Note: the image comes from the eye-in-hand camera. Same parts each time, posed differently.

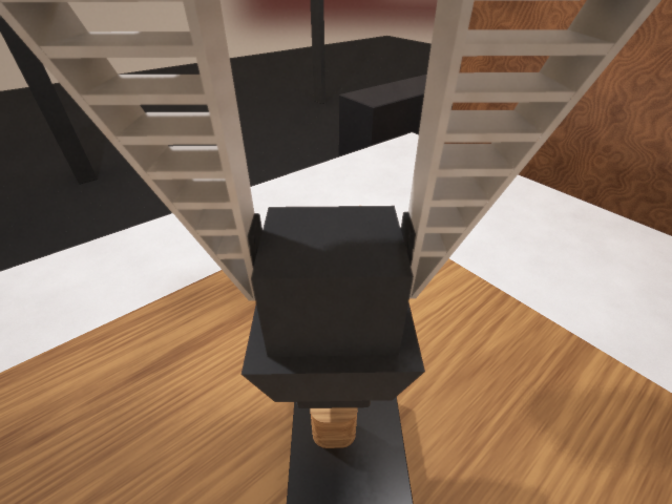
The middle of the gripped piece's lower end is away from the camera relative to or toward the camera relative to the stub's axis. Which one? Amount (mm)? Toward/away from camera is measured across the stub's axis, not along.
0.0 mm
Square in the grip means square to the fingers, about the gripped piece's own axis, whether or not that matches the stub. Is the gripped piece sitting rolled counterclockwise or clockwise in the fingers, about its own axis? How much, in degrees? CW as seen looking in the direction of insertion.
0 degrees
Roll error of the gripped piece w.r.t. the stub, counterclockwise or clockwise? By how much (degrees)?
0 degrees
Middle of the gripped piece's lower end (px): (333, 382)
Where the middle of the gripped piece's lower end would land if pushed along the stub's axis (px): (333, 406)

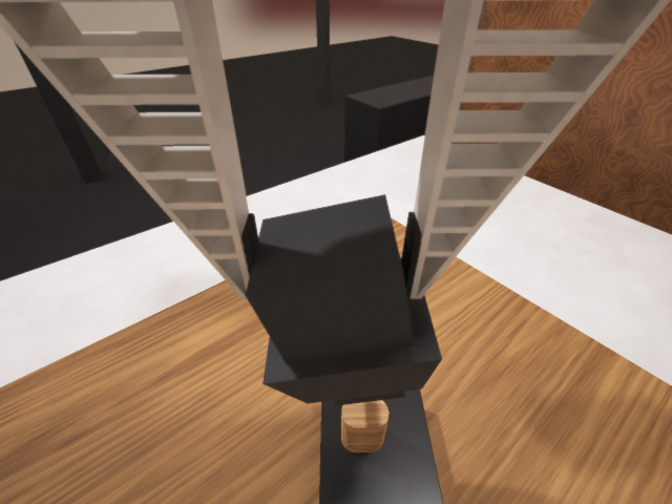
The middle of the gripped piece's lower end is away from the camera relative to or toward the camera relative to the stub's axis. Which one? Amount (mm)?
Away, 2.8 mm
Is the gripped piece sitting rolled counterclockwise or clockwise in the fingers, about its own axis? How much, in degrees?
0 degrees
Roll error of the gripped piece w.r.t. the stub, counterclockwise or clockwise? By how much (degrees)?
0 degrees
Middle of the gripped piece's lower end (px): (367, 376)
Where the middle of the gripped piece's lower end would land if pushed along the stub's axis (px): (364, 406)

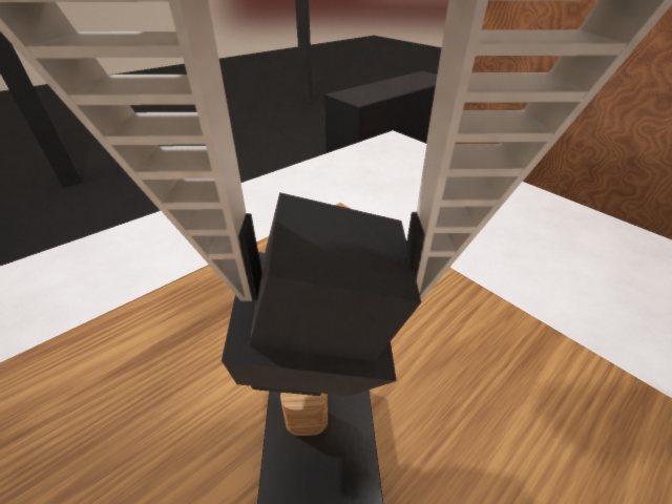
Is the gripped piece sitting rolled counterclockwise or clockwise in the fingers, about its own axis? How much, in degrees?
Counterclockwise, 1 degree
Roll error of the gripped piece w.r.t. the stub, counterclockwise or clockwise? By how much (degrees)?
0 degrees
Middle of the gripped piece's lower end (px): (288, 367)
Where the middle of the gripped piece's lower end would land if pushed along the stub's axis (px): (292, 396)

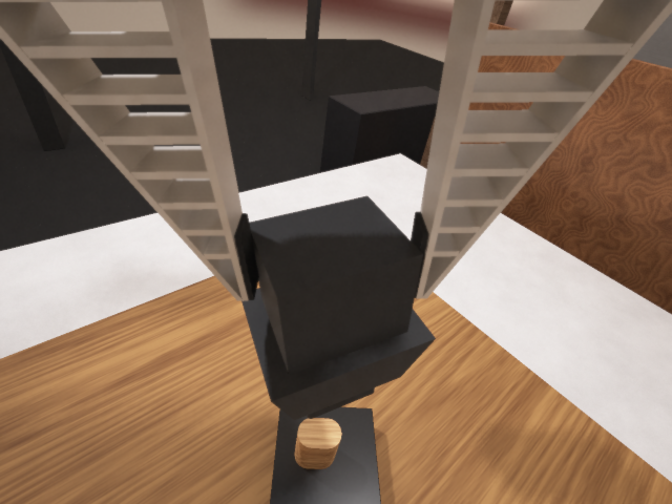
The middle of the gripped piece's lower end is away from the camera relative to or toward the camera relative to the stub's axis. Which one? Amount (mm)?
Away, 2.2 mm
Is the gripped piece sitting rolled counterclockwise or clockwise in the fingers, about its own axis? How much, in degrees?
Counterclockwise, 22 degrees
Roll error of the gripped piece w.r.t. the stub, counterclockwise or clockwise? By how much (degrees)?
Counterclockwise, 22 degrees
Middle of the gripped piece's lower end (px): (332, 382)
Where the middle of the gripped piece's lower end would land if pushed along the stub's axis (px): (321, 428)

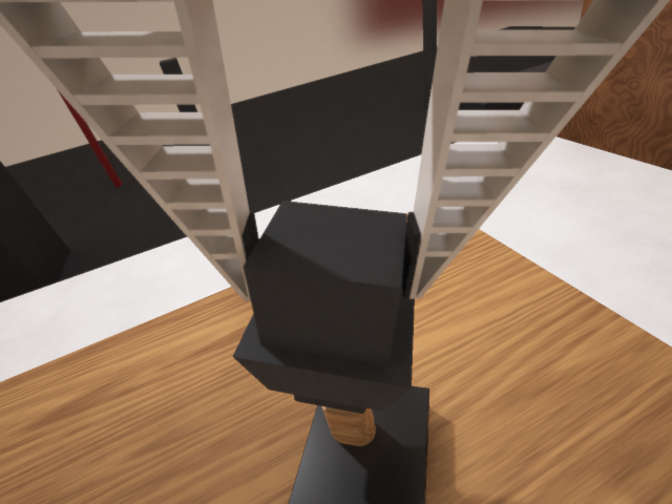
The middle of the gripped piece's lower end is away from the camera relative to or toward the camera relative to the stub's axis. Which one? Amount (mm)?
Away, 1.3 mm
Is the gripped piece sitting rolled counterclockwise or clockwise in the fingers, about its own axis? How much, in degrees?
Clockwise, 12 degrees
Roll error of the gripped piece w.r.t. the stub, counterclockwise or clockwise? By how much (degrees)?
Counterclockwise, 3 degrees
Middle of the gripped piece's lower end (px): (334, 382)
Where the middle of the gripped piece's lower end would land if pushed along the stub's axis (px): (338, 398)

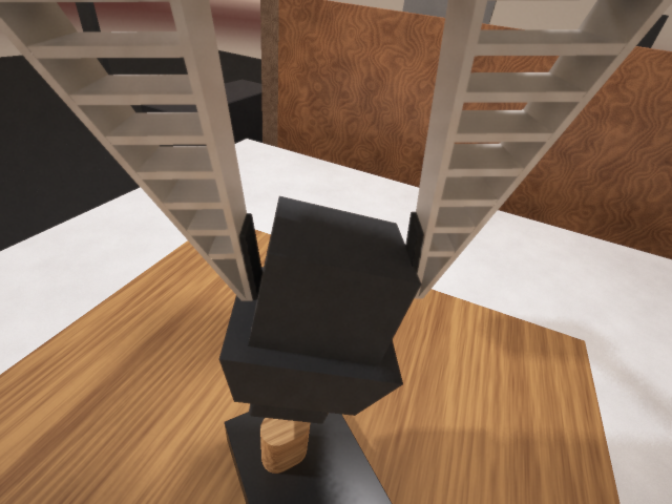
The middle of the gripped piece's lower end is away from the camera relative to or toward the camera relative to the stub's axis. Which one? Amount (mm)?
Away, 2.0 mm
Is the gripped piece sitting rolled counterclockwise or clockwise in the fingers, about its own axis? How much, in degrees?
Counterclockwise, 2 degrees
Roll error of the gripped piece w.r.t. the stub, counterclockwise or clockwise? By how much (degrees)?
Clockwise, 26 degrees
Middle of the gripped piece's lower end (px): (288, 394)
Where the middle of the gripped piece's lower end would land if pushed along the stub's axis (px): (287, 420)

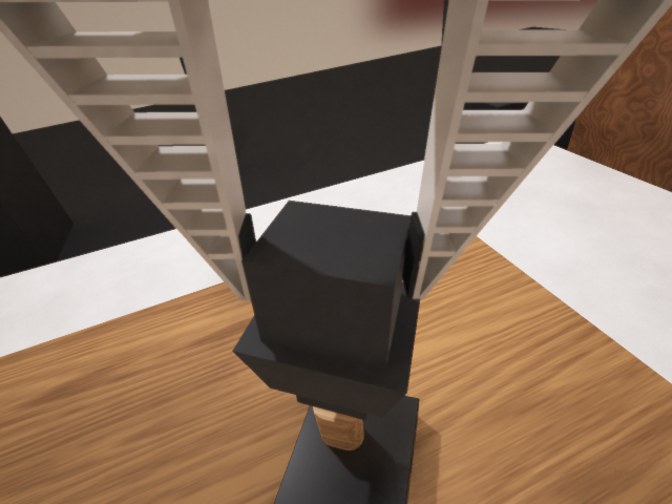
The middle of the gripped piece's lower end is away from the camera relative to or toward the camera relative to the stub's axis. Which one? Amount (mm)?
Toward, 2.2 mm
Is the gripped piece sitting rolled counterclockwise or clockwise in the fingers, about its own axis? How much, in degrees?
Clockwise, 17 degrees
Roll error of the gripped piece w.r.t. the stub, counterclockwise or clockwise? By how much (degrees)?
Counterclockwise, 1 degree
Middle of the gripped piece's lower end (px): (338, 386)
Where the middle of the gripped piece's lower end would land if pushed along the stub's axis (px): (342, 408)

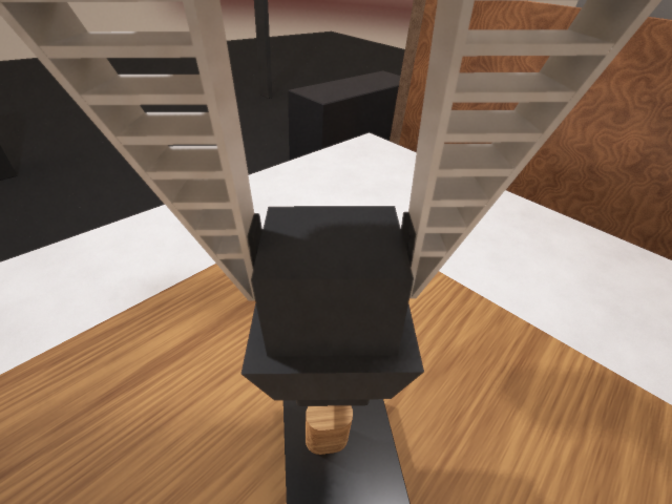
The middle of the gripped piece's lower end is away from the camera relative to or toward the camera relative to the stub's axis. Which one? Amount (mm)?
Away, 2.3 mm
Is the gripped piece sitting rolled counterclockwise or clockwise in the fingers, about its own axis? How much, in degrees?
0 degrees
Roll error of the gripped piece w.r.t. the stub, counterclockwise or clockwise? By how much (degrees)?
Clockwise, 7 degrees
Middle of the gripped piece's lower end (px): (332, 380)
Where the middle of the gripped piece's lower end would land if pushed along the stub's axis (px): (329, 408)
